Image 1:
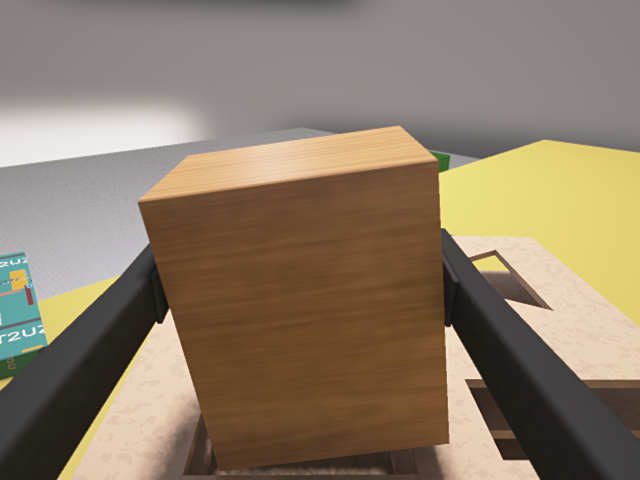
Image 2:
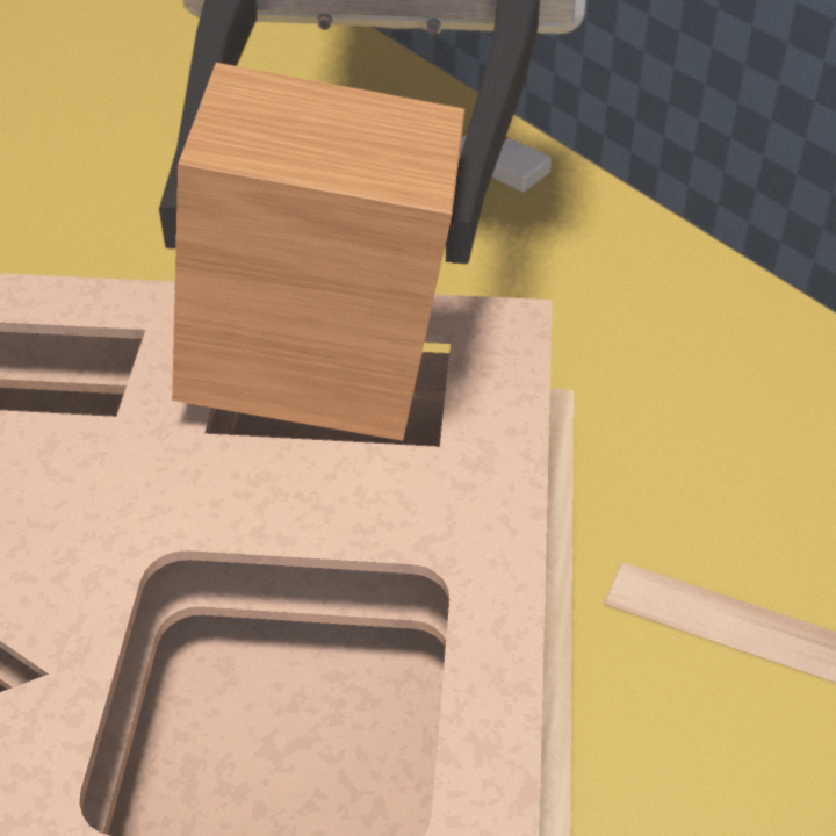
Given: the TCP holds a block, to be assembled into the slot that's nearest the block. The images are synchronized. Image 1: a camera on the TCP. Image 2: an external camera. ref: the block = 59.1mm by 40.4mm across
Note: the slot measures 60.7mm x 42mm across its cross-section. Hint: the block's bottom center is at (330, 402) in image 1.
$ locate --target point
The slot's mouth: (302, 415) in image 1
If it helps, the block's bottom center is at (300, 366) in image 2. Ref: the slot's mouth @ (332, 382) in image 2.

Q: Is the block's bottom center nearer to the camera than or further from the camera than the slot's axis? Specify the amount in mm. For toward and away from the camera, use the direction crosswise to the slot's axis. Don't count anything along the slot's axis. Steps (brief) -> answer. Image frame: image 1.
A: Image 1: bottom at (330, 402), slot at (302, 415)
Image 2: bottom at (300, 366), slot at (332, 382)
Let g be the gap along the axis, d the offset away from image 1's camera, and s the offset to the right in image 1
s ≈ 8.3 mm
In image 1 it looks 3.6 mm out along the axis: 0.73 g + 0.68 d - 0.03 s = 3.6
In image 2 it looks 4.8 mm out along the axis: 0.71 g - 0.69 d + 0.16 s = 4.8
Solving: g = 5.1 mm, d = 0.2 mm
So: Further, 0.2 mm

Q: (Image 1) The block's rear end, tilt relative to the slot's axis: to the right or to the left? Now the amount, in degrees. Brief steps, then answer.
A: Bottom at (330, 402)
50 mm back along its center line: (305, 249)
If it were straight, that would be at (337, 246)
The difference has a component of 32.1 px to the left
At about 3.94 px/mm, that's 32.1 / 3.94 = 8.1 mm
Its rear end leans asin(8.1 / 50) = 9° that way, so its bottom points to the right
So: Left, 9°

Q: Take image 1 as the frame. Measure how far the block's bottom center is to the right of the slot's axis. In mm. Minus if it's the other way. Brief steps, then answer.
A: Bottom at (330, 402), slot at (302, 415)
Gap along the axis ≈ 5.1 mm
Pushed straight in, it lands at (329, 415)
Its miss has a component of 27.6 px to the right
Scale that way ≈ 3.34 px/mm
Offset = 27.6 / 3.34 = 8.3 mm
So: +8.3
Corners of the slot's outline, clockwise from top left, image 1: (213, 370), (391, 370), (418, 474), (182, 475)
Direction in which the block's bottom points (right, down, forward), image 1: [0.14, 0.91, 0.38]
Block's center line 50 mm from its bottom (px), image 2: (318, 217)
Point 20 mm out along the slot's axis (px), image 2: (327, 326)
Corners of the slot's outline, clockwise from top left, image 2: (233, 323), (451, 334), (439, 446), (204, 433)
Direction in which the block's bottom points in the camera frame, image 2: [-0.15, 0.67, 0.72]
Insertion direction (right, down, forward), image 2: [0.01, 0.69, 0.73]
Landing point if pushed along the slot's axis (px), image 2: (301, 380)

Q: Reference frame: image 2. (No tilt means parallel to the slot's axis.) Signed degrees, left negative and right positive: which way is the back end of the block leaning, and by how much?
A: +9°

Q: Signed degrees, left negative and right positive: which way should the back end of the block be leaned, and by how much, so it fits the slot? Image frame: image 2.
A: -9°

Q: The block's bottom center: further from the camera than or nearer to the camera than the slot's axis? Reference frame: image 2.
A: Further

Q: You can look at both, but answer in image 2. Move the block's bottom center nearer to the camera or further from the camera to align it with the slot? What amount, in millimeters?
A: Nearer, 1.9 mm
